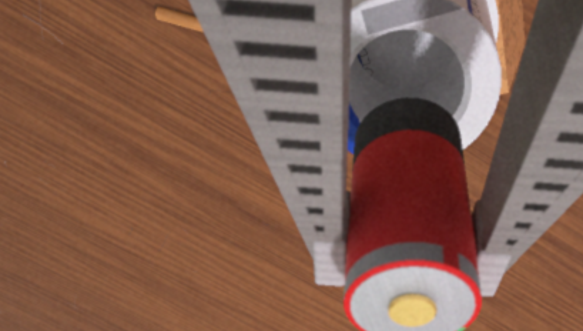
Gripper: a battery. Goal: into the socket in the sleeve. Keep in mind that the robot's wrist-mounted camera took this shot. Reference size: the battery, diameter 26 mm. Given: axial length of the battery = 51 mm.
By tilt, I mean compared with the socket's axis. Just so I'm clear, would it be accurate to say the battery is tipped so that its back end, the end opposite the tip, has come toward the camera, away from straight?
No
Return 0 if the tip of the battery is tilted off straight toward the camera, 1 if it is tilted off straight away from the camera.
0
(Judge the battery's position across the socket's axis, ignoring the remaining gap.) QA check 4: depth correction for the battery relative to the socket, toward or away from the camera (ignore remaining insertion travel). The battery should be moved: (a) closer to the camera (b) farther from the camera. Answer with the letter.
a
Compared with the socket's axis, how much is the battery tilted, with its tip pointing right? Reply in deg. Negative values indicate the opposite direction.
-1
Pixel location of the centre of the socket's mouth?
(405, 92)
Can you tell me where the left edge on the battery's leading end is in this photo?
(354, 145)
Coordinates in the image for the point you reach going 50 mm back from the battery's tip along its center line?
(412, 308)
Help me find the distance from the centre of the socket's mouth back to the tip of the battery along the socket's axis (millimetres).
10.2 mm
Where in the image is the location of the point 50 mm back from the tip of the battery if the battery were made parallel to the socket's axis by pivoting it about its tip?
(406, 303)
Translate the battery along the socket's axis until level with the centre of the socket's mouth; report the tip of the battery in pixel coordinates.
(407, 120)
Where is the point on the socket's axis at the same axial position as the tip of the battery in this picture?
(405, 115)
